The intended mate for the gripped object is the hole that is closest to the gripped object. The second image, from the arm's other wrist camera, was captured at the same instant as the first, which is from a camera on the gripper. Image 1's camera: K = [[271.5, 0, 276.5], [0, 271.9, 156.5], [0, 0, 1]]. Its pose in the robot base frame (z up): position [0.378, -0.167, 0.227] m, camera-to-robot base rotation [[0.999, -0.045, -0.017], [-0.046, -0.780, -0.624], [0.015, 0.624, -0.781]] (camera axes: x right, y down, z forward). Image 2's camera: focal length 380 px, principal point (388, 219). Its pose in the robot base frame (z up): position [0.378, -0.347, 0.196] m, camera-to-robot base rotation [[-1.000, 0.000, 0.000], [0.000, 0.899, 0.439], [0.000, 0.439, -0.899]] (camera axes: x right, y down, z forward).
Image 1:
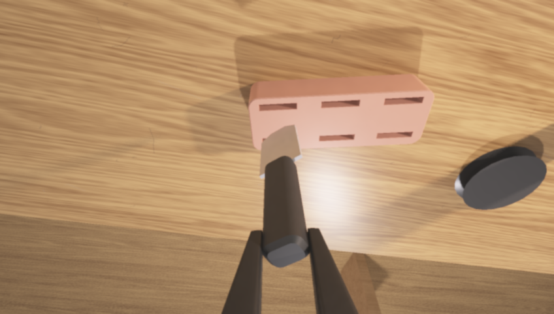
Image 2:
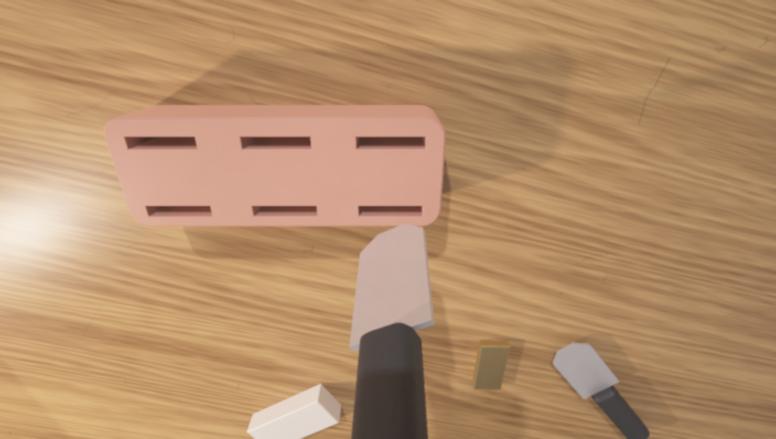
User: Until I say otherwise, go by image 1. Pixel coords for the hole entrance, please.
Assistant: (277, 107)
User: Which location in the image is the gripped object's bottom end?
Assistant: (278, 130)
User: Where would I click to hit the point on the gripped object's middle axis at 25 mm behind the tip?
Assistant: (279, 145)
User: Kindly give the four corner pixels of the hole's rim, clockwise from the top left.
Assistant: (258, 104), (296, 103), (296, 109), (259, 110)
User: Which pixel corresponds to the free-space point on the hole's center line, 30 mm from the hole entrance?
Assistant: (278, 127)
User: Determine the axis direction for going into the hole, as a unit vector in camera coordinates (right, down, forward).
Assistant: [-0.01, -0.62, 0.78]
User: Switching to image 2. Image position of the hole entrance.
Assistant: (390, 211)
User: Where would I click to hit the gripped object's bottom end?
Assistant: (391, 229)
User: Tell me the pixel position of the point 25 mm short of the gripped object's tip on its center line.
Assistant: (391, 273)
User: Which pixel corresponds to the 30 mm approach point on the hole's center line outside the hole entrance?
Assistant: (391, 242)
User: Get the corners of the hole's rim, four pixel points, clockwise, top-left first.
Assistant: (358, 206), (423, 206), (422, 216), (358, 216)
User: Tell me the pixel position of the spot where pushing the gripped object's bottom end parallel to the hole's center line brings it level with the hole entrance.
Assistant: (391, 202)
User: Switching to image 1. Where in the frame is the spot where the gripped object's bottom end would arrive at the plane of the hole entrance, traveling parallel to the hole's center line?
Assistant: (277, 111)
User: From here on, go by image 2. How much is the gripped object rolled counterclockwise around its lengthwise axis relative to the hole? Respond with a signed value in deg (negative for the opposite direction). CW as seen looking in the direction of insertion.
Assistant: 28.0
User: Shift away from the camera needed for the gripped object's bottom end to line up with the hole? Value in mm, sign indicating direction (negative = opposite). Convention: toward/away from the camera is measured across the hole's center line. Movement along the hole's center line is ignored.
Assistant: 4.4
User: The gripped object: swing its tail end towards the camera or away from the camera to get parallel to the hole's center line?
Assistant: Towards
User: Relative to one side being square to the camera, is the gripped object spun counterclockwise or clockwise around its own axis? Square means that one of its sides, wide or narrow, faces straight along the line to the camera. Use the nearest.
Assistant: Counterclockwise
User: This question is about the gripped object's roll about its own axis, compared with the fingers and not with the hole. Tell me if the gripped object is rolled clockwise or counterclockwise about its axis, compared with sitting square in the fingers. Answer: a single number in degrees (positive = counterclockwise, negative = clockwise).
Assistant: 28.0
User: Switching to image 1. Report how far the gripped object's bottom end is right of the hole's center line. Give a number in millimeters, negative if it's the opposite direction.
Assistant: -0.2
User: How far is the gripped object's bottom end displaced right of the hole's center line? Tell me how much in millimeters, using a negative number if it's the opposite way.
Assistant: -0.2
